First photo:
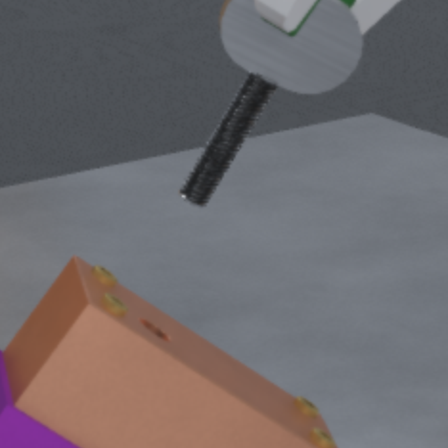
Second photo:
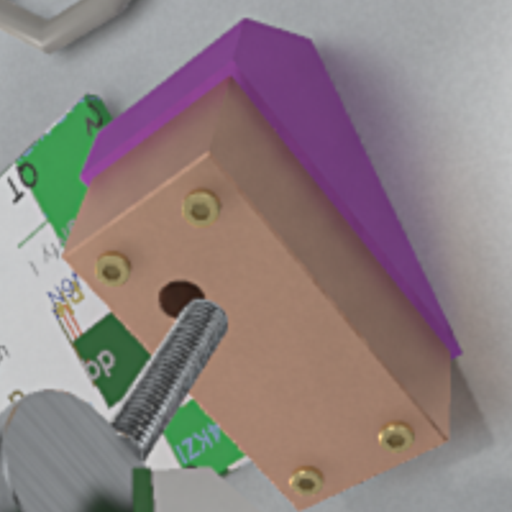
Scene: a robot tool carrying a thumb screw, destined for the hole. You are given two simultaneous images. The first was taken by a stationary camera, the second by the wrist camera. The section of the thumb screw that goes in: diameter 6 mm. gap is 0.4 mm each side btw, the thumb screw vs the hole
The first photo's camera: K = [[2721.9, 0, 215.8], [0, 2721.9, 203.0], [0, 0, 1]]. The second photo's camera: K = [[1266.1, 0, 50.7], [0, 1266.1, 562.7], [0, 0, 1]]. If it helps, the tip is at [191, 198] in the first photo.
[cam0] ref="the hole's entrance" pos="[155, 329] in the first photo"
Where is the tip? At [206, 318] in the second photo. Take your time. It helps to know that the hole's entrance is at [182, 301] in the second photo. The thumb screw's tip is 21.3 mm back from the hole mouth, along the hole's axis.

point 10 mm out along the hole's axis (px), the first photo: [188, 285]
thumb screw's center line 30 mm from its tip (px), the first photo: [273, 62]
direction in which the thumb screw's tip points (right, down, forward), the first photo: [-0.48, 0.80, 0.35]
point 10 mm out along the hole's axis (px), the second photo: [171, 342]
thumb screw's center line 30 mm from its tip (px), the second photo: [109, 466]
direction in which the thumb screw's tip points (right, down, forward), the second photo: [0.43, -0.66, 0.62]
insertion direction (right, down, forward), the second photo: [0.22, -0.70, 0.68]
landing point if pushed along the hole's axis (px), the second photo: [228, 229]
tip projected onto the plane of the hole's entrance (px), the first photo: [123, 291]
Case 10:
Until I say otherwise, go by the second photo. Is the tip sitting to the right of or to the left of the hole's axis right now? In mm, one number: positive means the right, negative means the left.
3.7
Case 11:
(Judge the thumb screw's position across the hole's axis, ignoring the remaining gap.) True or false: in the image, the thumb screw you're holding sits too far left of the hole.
False
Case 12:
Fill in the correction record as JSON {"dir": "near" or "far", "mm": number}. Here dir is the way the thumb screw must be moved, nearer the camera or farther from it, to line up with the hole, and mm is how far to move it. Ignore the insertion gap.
{"dir": "far", "mm": 12.9}
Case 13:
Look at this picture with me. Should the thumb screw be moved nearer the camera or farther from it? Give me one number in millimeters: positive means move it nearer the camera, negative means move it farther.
-12.9 mm
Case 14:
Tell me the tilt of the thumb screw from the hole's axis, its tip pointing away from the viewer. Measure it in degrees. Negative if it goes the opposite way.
-2.5
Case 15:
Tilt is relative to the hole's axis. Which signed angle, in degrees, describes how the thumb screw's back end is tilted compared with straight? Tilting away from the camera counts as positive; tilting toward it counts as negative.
+2.5°
